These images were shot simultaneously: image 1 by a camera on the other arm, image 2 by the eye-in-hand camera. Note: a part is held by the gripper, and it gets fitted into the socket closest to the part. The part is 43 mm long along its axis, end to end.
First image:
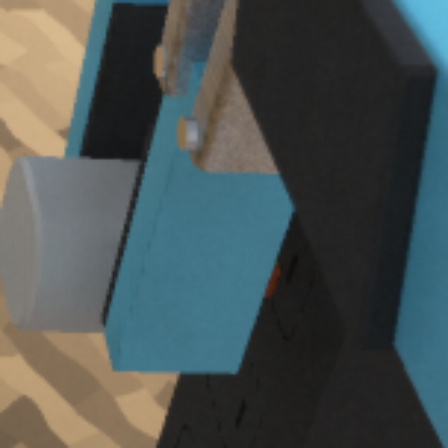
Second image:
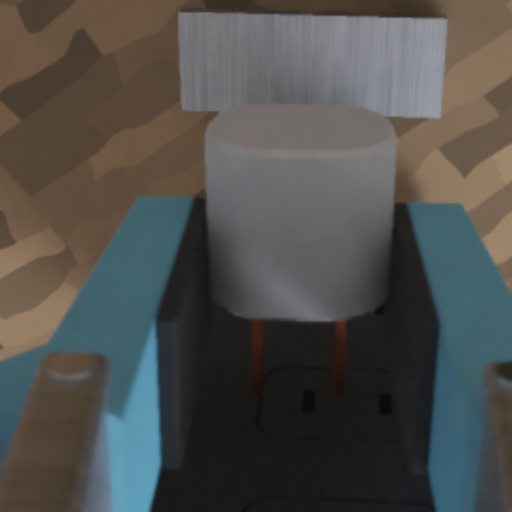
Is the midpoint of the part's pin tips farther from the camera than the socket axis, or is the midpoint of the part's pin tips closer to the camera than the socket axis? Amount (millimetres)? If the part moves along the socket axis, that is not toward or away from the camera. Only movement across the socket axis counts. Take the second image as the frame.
closer, 5.7 mm

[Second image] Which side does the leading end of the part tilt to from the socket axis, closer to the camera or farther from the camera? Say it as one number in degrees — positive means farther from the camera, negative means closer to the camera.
2

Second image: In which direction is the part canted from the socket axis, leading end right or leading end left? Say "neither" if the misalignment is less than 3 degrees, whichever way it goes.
neither
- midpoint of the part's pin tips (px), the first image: (266, 251)
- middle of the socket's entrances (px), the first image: (282, 242)
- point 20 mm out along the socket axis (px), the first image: (169, 239)
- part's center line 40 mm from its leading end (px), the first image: (32, 242)
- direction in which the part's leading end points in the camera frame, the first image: [0.99, 0.06, 0.15]
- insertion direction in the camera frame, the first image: [0.99, 0.04, 0.12]
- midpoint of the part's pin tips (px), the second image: (298, 385)
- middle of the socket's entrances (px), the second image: (346, 402)
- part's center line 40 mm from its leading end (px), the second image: (300, 143)
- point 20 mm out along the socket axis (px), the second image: (351, 293)
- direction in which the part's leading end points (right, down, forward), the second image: [-0.02, 0.91, 0.41]
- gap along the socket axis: 6.2 mm
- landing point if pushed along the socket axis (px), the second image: (297, 419)
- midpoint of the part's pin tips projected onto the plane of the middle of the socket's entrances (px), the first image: (302, 252)
